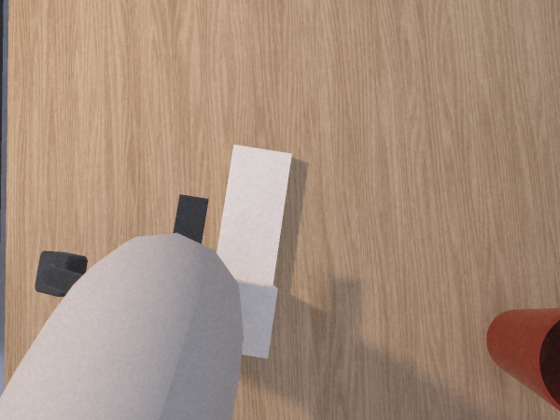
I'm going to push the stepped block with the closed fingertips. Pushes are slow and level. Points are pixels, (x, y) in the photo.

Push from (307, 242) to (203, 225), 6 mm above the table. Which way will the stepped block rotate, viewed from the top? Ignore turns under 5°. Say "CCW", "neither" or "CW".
CCW
